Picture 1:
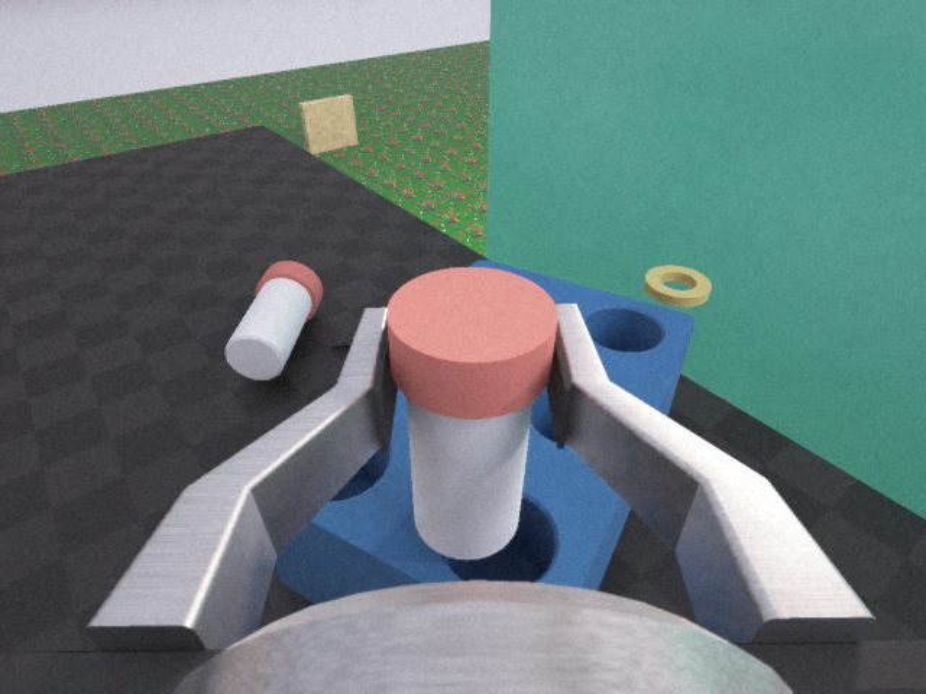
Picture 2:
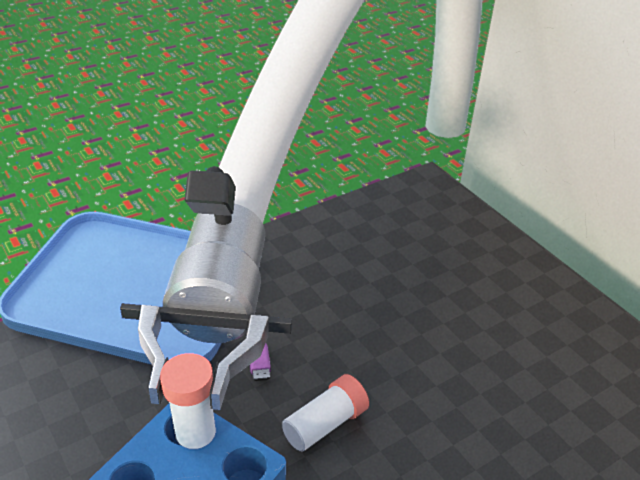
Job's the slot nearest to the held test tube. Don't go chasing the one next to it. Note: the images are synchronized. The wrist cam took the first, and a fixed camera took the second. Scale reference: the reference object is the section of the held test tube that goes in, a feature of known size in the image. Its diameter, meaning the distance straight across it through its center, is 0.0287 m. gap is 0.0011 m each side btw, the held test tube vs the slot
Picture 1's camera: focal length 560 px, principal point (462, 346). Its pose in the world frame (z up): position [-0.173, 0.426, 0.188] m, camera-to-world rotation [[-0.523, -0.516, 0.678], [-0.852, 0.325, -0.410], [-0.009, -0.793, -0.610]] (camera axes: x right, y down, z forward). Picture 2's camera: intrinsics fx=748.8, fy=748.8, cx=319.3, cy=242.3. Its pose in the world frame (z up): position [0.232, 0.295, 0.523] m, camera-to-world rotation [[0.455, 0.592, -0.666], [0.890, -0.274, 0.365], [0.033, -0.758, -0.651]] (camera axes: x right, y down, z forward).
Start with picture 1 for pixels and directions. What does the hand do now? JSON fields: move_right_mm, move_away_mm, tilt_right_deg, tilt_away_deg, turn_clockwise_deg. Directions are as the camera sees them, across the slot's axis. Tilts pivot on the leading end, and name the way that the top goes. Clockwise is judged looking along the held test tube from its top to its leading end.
{"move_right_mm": 8.7, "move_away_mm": -5.2, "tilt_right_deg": -1, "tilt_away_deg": 0, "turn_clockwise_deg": 0}
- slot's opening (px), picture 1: (498, 535)
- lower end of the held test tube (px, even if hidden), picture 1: (466, 514)
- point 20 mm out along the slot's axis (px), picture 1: (500, 488)
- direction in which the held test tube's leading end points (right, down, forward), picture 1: [-0.01, 0.79, 0.61]
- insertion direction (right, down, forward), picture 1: [0.01, 0.79, 0.61]
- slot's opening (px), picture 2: (186, 426)
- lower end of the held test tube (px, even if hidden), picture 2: (195, 432)
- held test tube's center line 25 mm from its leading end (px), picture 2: (192, 411)
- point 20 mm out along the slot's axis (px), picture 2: (183, 410)
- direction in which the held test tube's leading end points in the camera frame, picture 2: [-0.01, 0.76, 0.65]
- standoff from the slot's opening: 2 mm
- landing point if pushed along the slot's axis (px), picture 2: (196, 434)
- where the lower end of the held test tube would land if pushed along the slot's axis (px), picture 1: (466, 518)
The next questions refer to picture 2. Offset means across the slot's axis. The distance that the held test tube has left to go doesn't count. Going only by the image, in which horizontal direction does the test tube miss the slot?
Rightward
